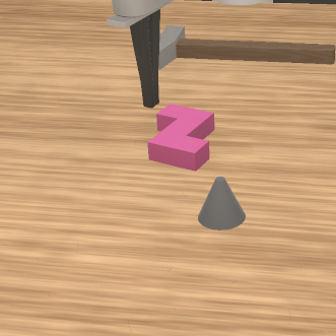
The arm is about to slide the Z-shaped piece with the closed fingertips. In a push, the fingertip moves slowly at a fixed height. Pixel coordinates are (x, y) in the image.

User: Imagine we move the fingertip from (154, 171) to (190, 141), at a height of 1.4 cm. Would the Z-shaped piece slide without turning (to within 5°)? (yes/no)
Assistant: no
